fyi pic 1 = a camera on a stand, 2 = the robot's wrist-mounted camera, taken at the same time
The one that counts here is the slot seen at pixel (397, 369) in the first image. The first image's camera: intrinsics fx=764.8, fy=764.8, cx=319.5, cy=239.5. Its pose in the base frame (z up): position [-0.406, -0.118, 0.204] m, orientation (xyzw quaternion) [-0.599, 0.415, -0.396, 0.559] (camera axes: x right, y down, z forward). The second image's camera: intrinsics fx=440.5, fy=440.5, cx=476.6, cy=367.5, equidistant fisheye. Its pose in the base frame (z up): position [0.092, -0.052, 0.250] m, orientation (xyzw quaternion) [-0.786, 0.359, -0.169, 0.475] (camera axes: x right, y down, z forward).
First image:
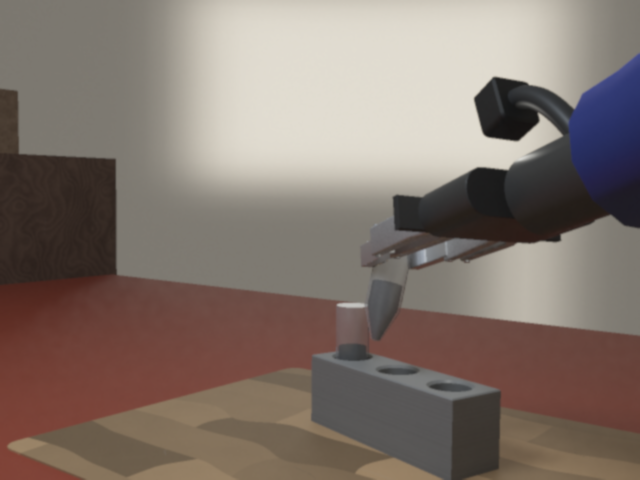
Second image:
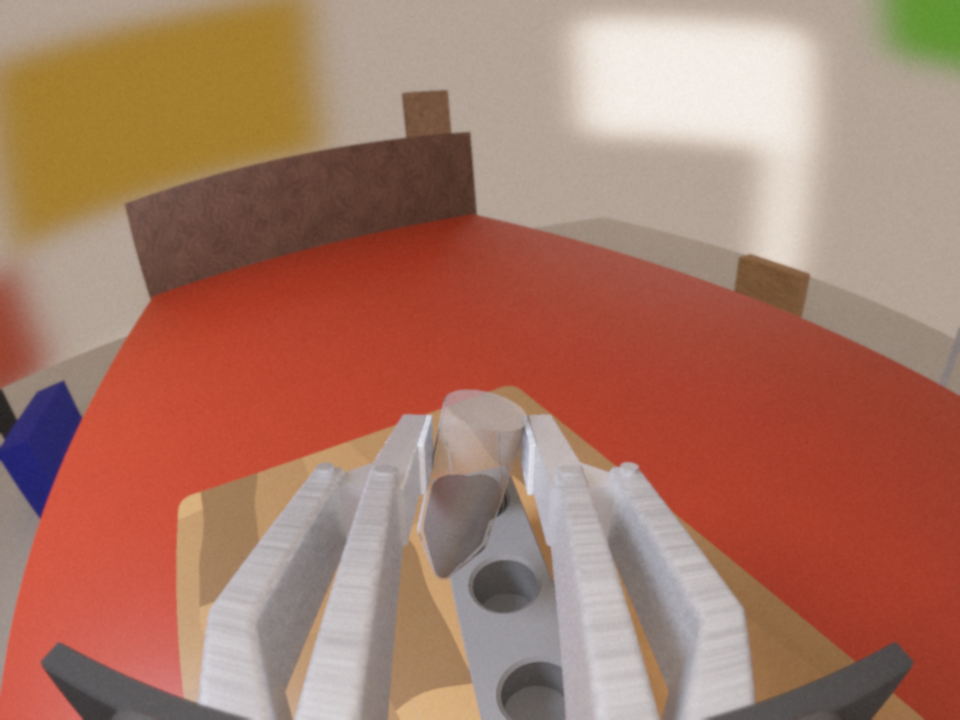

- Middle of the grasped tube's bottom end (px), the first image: [375, 340]
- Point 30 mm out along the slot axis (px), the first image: [398, 332]
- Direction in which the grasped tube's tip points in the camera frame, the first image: [-0.22, 0.96, -0.19]
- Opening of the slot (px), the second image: [504, 583]
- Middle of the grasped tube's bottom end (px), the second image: [441, 574]
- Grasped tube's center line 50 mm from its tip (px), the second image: [466, 482]
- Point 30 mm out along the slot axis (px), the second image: [502, 546]
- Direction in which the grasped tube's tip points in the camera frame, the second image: [-0.22, 0.91, 0.35]
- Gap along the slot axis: 27.3 mm
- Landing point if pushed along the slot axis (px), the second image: [449, 605]
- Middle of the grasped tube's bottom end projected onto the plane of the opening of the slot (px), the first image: [375, 375]
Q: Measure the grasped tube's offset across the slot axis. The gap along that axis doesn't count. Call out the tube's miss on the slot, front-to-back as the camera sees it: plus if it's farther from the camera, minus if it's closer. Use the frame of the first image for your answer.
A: -22.5 mm
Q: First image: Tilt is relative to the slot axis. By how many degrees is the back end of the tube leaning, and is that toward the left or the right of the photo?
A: 10.8°, toward the right.
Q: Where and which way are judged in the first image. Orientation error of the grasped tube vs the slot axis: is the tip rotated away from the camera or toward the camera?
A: Toward
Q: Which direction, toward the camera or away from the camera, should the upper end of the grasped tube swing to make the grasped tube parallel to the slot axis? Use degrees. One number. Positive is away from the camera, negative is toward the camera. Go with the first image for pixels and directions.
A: -15.8
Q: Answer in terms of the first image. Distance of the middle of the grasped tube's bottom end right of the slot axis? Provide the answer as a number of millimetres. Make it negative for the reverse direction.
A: -17.4
